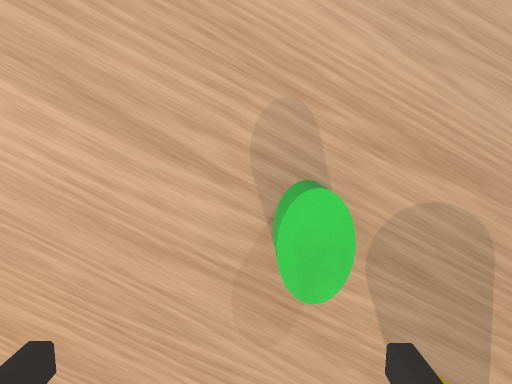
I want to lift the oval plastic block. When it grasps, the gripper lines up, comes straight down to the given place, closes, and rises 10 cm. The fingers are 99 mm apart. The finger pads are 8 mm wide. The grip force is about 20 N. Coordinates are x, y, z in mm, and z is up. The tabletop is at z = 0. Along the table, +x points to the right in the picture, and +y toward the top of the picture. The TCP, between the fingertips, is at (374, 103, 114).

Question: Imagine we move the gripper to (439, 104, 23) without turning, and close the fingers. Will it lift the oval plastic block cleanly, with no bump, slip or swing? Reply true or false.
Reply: true

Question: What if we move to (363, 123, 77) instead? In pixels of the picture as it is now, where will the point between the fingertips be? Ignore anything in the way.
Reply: (202, 252)

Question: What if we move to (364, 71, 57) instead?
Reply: (212, 341)

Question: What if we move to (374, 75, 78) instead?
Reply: (230, 361)

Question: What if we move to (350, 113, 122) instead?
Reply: (127, 345)

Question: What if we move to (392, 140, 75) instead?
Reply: (273, 208)

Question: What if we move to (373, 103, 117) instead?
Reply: (215, 363)
